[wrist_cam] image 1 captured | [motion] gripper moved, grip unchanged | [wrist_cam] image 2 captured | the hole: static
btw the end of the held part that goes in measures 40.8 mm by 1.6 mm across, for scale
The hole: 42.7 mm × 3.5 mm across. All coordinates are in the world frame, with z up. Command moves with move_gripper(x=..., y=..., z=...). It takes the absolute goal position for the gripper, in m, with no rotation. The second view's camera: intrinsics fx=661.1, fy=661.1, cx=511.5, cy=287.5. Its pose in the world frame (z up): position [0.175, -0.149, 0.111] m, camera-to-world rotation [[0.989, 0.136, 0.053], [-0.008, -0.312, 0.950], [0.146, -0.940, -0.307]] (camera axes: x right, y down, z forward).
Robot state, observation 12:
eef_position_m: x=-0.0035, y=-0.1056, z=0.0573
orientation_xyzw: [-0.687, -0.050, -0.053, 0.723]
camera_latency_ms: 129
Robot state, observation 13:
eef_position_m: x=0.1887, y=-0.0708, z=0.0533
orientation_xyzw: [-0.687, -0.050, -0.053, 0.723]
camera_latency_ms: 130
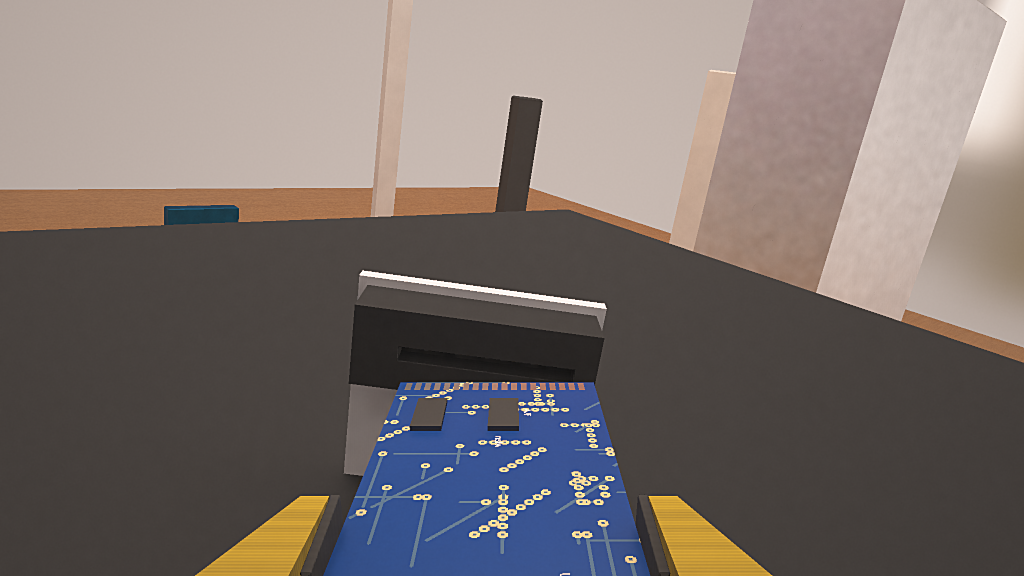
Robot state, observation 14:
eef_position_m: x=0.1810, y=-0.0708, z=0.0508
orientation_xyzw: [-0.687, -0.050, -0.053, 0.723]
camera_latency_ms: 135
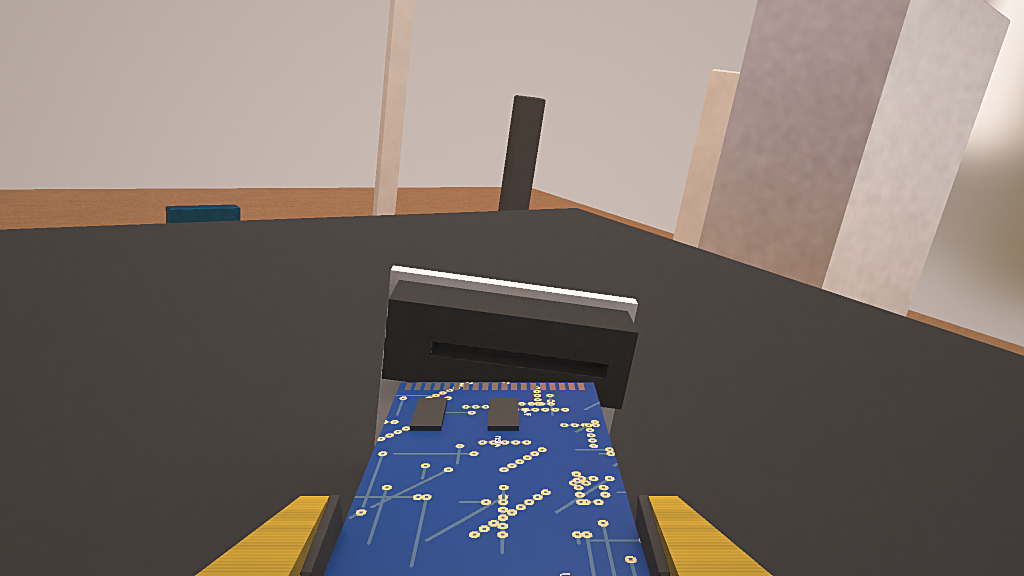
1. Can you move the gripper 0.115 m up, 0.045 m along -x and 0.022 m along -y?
move_gripper(x=0.1360, y=-0.0928, z=0.1658)
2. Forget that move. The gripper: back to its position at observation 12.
move_gripper(x=-0.0035, y=-0.1056, z=0.0573)
